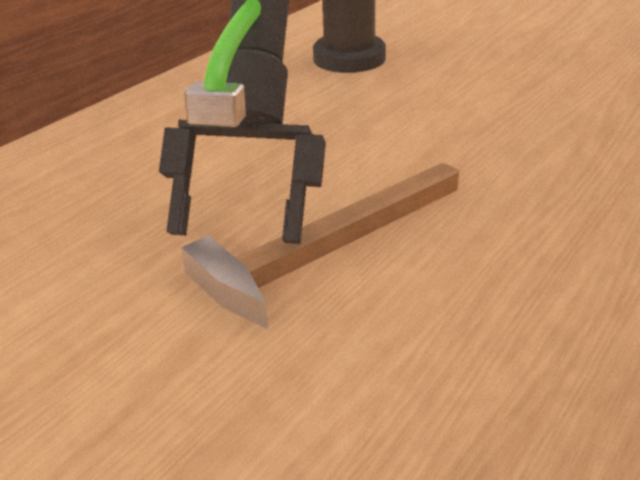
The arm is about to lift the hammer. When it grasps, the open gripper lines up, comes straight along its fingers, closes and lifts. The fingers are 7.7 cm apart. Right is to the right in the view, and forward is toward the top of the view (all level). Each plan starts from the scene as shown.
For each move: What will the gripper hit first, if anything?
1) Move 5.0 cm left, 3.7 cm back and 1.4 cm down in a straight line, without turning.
The hammer
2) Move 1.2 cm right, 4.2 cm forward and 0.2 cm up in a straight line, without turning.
Nothing
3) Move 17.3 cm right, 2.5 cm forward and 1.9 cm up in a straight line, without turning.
Nothing
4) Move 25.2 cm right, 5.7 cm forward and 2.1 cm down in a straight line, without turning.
The hammer
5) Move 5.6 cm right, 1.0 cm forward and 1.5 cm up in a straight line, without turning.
Nothing
